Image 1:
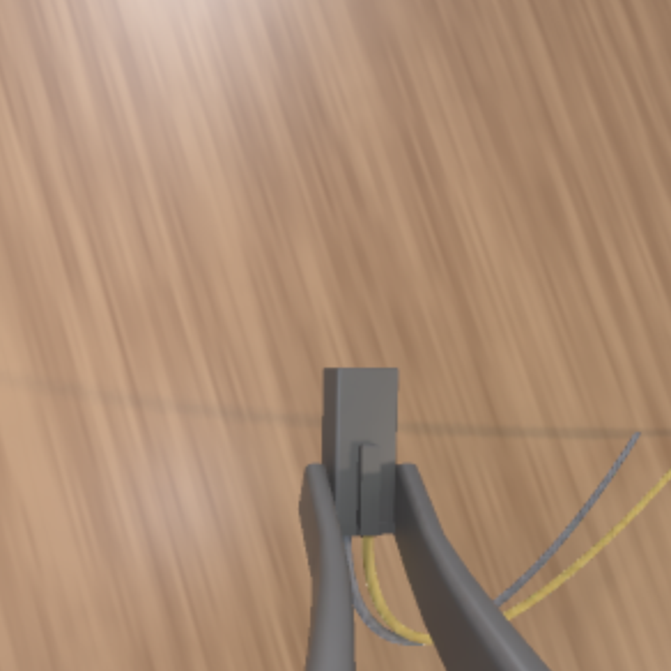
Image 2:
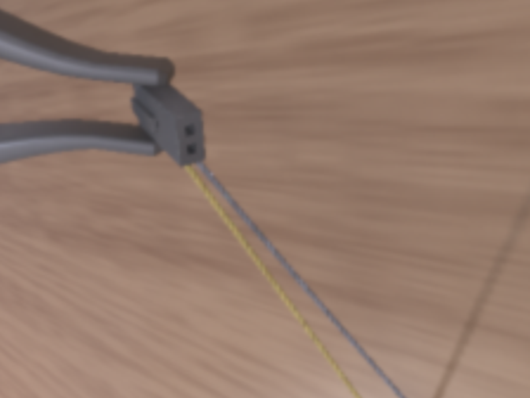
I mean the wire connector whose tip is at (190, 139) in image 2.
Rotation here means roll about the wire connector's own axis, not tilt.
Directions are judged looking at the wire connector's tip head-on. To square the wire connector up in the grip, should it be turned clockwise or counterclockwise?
Clockwise
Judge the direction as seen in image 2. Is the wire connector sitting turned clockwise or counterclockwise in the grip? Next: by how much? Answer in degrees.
11° counterclockwise
